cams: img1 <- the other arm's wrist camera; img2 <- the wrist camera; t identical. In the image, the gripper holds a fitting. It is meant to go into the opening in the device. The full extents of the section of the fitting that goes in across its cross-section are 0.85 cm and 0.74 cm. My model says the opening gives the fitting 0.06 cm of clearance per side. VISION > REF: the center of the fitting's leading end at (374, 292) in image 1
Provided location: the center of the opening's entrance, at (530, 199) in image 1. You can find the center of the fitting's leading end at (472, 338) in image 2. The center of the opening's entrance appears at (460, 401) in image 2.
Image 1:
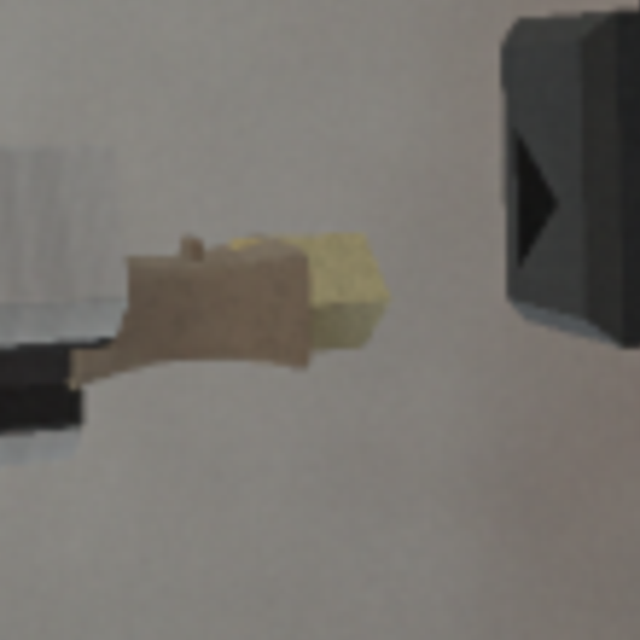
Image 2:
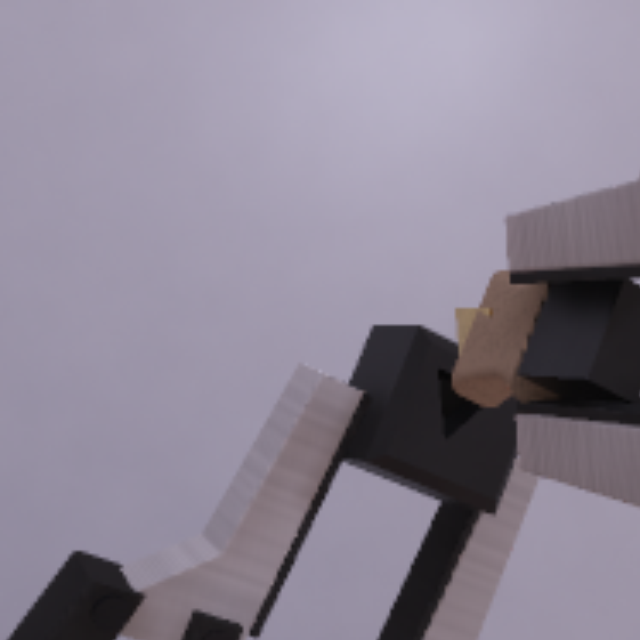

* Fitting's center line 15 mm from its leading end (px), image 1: (162, 307)
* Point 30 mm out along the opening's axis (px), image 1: (94, 222)
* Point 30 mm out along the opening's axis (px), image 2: (573, 412)
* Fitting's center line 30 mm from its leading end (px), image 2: (595, 340)
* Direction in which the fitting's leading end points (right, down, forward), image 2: [-0.57, 0.04, 0.82]
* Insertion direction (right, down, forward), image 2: [-0.57, 0.04, 0.82]
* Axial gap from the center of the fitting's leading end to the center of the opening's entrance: 9.6 mm
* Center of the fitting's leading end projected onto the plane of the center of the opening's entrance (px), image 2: (440, 337)
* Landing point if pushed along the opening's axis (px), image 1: (501, 284)
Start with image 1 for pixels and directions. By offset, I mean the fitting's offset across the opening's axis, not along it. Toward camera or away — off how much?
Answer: 7.6 mm away from the camera.
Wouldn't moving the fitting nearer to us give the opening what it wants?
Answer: Yes
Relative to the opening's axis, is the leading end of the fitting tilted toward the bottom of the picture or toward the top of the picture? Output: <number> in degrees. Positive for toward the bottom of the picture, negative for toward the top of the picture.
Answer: 0
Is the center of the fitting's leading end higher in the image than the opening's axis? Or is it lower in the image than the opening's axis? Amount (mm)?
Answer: Lower, 6.0 mm
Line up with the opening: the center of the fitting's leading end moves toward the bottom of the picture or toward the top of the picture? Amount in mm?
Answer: Up, 6.0 mm
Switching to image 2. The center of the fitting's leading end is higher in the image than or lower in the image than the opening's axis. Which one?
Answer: Higher
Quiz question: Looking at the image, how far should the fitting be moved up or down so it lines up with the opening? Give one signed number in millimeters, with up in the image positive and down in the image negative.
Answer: -8.9 mm
